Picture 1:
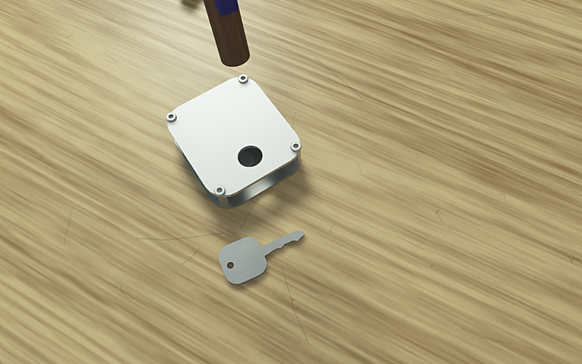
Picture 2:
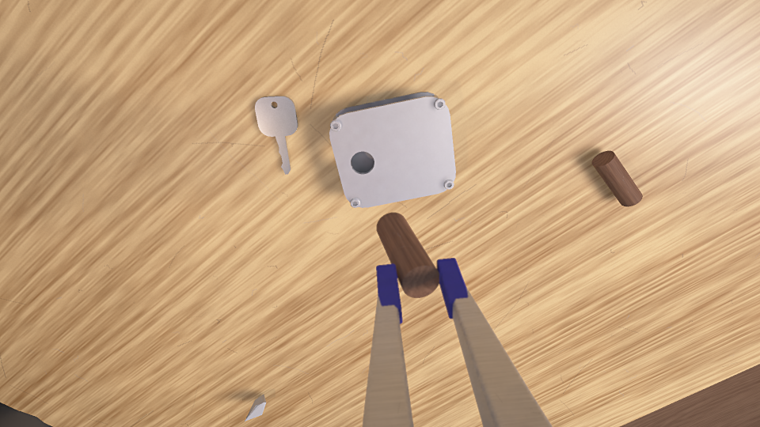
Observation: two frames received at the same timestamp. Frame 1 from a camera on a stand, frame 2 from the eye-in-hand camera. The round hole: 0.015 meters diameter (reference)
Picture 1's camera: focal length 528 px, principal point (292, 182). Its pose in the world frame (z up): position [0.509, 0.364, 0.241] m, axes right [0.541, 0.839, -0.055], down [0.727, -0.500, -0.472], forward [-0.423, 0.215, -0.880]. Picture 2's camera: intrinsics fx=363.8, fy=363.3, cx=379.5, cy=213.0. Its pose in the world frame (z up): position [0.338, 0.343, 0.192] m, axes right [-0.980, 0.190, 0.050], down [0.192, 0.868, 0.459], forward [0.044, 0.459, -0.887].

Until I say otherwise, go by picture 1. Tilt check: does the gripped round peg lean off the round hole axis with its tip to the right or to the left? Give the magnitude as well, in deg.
Right, 2 degrees

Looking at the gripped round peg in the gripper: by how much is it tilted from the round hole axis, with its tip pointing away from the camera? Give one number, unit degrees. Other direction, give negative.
-10

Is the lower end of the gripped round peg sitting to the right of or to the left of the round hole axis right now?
Right

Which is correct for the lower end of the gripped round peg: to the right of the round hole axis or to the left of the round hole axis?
Right

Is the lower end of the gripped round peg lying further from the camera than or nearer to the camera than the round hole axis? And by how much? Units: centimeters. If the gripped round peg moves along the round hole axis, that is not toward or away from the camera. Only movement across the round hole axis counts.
Further, 1.35 cm
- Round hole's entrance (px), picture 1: (250, 156)
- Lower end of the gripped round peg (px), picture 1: (235, 57)
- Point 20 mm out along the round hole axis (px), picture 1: (245, 137)
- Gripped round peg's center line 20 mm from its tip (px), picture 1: (226, 22)
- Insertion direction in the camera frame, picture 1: [0.06, 0.47, 0.88]
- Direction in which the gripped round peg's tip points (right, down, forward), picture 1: [0.13, 0.60, 0.79]
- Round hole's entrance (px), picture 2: (362, 163)
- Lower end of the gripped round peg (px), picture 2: (391, 226)
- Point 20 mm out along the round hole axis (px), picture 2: (362, 174)
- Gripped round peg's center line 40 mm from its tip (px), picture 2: (418, 277)
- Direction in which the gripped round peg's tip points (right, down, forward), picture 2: [-0.22, -0.44, 0.87]
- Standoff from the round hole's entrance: 7.00 cm
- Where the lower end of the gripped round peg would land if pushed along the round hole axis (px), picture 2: (382, 172)
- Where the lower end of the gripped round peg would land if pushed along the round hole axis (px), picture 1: (252, 136)
